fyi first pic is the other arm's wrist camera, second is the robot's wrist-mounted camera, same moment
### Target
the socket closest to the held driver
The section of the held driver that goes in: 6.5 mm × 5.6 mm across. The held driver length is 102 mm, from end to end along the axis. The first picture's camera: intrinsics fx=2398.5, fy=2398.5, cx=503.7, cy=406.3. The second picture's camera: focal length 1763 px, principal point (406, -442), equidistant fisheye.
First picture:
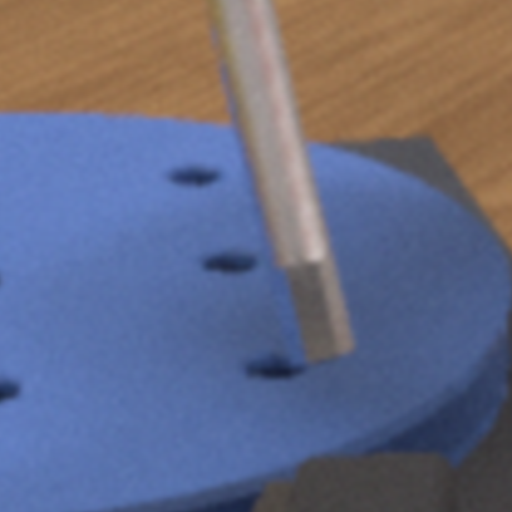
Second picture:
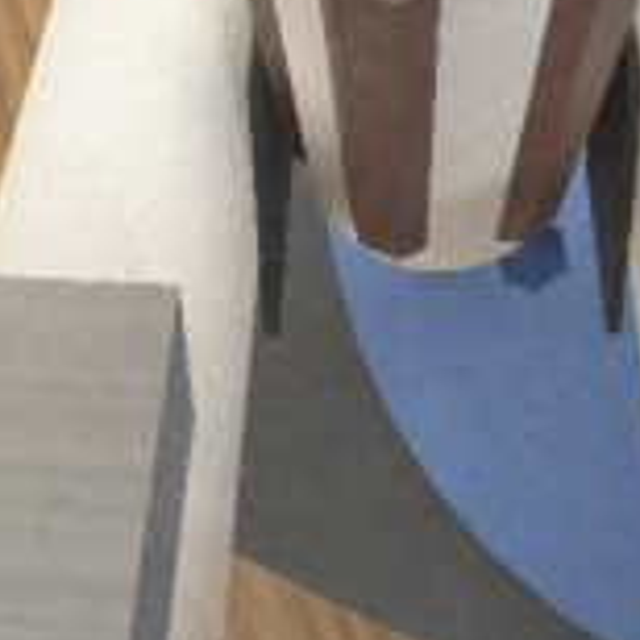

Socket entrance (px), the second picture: (529, 253)
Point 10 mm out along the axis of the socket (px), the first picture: (273, 272)
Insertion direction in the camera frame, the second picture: [0.36, 0.50, 0.79]
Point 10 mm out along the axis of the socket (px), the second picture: (494, 235)
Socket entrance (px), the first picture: (275, 364)
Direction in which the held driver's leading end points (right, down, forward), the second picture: [0.00, 0.55, 0.83]

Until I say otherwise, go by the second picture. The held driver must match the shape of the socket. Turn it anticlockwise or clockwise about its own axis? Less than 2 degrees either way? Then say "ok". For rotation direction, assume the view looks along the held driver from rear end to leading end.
Clockwise

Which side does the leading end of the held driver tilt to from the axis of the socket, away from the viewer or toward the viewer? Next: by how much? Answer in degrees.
Away, 18.3 degrees

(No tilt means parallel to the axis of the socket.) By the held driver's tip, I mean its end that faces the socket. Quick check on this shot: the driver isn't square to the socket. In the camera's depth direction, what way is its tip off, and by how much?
Away from the camera, 18.3°
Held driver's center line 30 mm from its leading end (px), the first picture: (252, 59)

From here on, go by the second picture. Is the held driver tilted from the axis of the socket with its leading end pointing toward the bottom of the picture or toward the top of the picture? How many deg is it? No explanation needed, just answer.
Down, 10.8 degrees
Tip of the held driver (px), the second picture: (430, 258)

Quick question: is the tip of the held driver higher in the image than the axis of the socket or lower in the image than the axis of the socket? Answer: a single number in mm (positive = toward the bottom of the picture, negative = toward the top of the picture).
+4

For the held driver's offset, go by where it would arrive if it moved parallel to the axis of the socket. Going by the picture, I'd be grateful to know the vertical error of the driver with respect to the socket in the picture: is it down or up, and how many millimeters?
Down, 4 mm
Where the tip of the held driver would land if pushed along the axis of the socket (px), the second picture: (443, 264)
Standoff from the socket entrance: 3 mm

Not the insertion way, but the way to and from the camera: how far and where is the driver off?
7 mm too far from the camera

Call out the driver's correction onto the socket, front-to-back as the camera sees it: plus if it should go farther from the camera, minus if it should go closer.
-7 mm
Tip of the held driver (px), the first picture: (323, 360)
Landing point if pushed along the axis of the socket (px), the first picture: (323, 389)

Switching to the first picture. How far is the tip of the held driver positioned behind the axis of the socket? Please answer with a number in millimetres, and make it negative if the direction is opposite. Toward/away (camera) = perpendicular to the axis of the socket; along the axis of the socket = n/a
-7

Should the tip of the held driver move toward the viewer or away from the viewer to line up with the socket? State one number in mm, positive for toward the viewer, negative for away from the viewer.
-7

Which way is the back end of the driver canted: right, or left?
It's canted left.
